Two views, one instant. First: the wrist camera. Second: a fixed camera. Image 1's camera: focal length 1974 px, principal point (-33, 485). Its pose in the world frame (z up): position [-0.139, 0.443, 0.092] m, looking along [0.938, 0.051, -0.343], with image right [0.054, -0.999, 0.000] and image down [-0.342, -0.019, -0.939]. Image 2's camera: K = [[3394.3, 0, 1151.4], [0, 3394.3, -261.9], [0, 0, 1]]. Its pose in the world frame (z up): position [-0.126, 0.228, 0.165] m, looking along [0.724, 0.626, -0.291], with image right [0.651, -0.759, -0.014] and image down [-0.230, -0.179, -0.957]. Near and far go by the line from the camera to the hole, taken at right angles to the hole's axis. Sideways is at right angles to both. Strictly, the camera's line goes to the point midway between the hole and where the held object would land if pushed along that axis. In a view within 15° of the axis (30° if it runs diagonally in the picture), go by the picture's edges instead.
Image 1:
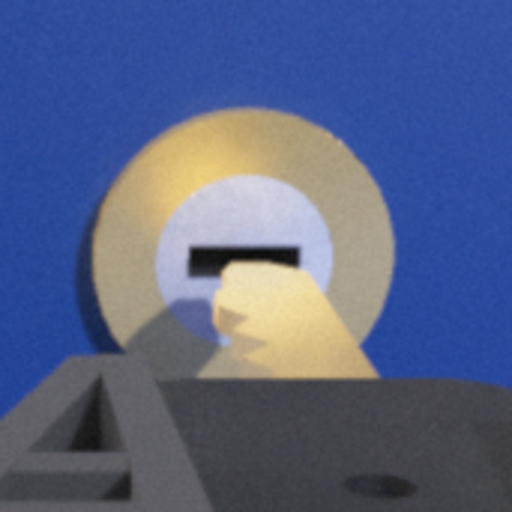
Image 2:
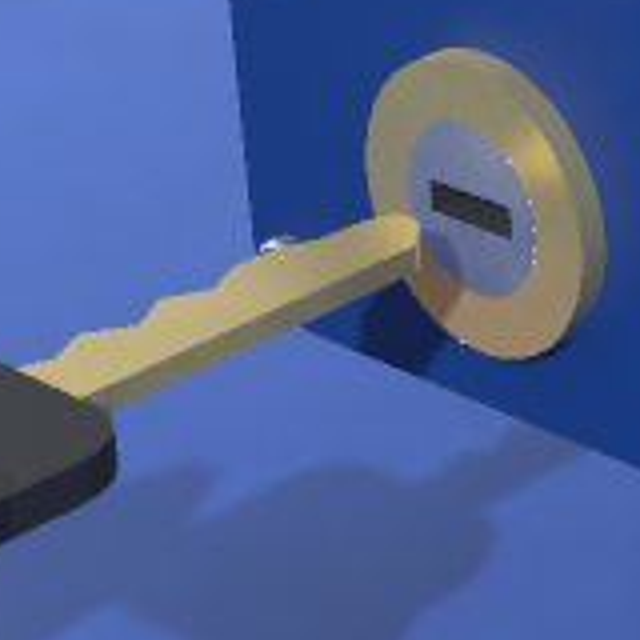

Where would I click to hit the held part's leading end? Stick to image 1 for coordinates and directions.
(246, 275)
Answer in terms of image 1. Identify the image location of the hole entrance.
(243, 262)
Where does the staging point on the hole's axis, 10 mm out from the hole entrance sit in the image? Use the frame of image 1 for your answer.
(260, 292)
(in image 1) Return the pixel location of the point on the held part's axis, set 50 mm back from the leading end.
(364, 488)
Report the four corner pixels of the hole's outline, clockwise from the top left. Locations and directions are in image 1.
(188, 245), (301, 245), (299, 278), (187, 278)
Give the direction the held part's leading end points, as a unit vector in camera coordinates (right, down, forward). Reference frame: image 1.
[0.00, -0.34, 0.94]
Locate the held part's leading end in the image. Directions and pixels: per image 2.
(408, 229)
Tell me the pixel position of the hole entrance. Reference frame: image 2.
(471, 209)
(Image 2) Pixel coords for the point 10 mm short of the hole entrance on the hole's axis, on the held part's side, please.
(371, 254)
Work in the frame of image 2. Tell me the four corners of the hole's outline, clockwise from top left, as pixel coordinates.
(429, 178), (510, 207), (513, 240), (432, 211)
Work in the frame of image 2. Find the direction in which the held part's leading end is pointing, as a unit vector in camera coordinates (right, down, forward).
[0.61, -0.24, 0.76]
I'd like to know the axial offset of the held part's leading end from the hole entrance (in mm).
5.8 mm
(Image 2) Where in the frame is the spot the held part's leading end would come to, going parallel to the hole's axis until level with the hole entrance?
(466, 204)
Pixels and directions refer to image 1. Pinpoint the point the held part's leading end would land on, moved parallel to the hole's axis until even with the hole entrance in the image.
(237, 258)
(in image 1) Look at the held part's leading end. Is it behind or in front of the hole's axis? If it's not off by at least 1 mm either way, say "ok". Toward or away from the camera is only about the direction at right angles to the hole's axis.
ok
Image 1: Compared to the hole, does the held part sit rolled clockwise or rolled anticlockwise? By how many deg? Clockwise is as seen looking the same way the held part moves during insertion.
0.0°
